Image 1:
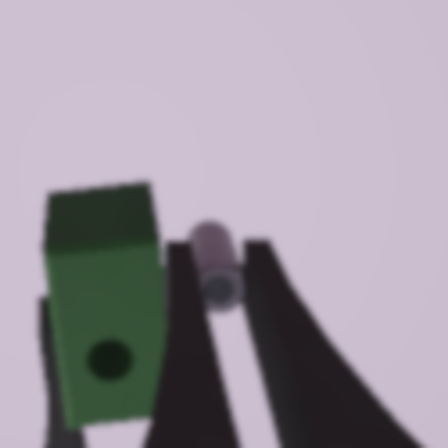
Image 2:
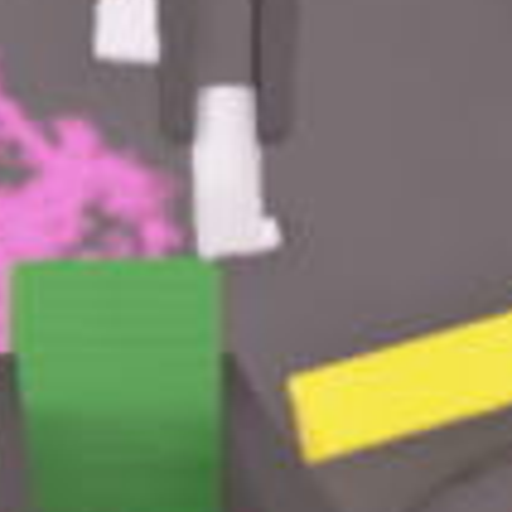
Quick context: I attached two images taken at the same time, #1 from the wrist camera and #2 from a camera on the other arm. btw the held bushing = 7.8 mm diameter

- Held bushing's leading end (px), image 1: (209, 243)
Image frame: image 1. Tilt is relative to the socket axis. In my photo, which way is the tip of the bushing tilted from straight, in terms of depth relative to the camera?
Away from the camera
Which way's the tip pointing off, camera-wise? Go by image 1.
Away from the camera.
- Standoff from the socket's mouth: 1 mm
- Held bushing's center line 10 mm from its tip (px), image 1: (214, 265)
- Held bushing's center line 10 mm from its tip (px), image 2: (226, 171)
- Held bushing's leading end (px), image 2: (229, 252)
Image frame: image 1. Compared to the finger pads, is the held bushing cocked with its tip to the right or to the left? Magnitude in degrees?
2° right
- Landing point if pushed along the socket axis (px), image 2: (229, 260)
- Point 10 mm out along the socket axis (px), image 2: (98, 167)
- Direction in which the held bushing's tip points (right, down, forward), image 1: [0.01, -0.28, 0.96]
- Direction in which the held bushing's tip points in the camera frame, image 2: [0.03, 1.00, -0.05]
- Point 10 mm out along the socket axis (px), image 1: (111, 391)
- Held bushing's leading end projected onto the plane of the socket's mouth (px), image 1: (208, 240)
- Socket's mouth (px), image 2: (98, 258)
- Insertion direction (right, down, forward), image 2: [0.00, 1.00, 0.01]
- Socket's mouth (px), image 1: (109, 360)
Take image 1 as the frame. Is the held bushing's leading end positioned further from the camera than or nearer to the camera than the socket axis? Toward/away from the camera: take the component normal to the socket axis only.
Nearer
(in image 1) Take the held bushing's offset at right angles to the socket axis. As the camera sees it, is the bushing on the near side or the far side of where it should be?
the near side
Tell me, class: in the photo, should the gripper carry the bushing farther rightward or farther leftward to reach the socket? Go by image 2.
It should carry it farther leftward.
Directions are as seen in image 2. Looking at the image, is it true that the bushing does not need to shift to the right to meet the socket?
Yes
